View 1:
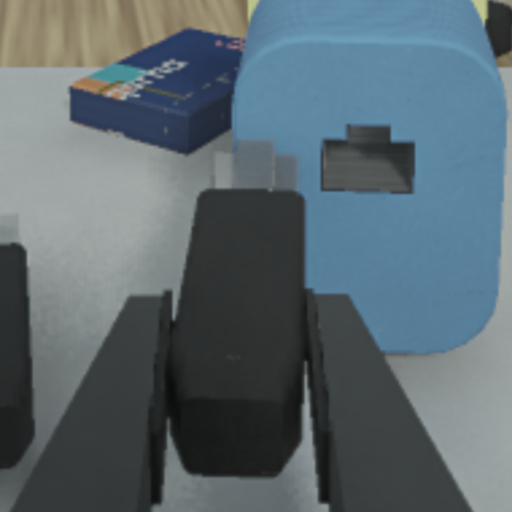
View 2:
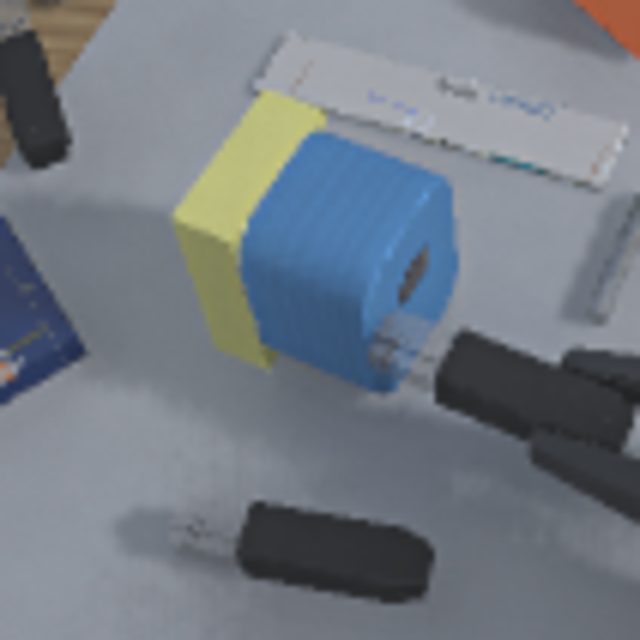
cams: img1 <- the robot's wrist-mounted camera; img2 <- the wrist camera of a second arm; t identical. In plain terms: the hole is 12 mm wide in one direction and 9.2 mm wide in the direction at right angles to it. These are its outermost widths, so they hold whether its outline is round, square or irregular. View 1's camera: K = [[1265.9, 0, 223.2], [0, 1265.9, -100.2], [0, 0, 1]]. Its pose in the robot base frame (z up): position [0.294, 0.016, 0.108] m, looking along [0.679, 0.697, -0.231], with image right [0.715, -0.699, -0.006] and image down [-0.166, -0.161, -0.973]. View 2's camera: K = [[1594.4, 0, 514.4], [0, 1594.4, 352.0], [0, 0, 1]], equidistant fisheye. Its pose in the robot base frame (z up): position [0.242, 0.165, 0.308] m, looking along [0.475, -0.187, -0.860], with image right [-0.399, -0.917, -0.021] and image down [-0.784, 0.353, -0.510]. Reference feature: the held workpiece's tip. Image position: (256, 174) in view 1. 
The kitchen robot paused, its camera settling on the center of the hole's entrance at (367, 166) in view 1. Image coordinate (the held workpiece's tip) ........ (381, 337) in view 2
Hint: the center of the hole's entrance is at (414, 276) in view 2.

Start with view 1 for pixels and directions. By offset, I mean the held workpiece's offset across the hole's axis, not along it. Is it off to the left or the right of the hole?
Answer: left
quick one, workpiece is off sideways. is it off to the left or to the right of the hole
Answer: to the left
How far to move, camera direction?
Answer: 2.3 mm toward the camera.
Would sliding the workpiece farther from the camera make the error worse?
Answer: Yes
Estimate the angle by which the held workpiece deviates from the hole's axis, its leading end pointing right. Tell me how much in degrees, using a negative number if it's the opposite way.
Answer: -1
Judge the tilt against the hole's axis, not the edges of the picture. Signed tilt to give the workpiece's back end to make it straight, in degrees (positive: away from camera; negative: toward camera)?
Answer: -2°
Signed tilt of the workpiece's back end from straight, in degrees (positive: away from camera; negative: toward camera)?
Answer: +2°
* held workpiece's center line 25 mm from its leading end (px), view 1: (247, 274)
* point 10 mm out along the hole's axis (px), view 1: (368, 200)
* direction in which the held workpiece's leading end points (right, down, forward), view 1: [0.07, -0.27, 0.96]
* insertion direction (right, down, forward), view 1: [0.09, -0.23, 0.97]
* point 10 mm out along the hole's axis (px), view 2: (457, 294)
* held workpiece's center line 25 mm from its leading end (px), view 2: (492, 383)
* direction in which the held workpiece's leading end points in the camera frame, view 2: [-0.91, -0.37, 0.20]
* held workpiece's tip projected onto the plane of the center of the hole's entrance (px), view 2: (380, 337)
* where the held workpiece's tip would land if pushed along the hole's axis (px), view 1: (257, 173)
